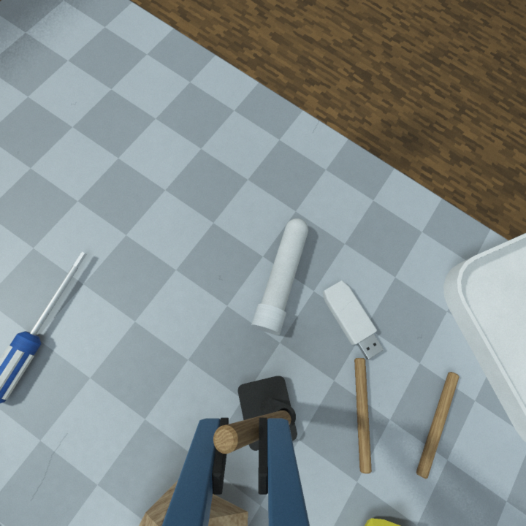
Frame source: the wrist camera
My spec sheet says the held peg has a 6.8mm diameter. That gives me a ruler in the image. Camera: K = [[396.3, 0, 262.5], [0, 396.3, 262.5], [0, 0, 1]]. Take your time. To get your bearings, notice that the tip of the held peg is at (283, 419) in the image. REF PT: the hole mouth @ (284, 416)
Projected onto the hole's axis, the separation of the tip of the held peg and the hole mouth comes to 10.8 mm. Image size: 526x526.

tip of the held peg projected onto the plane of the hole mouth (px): (279, 416)
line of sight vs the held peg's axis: 14°

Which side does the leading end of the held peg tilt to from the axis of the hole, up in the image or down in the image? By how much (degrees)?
down, 1°
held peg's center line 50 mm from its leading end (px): (243, 432)
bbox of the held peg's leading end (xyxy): [277, 412, 289, 425]
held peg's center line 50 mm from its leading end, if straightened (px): (307, 435)
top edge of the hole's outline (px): (284, 408)
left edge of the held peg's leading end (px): (277, 419)
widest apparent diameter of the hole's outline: 17 px
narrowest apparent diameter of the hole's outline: 16 px
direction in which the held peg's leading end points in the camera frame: [0.28, 0.28, 0.92]
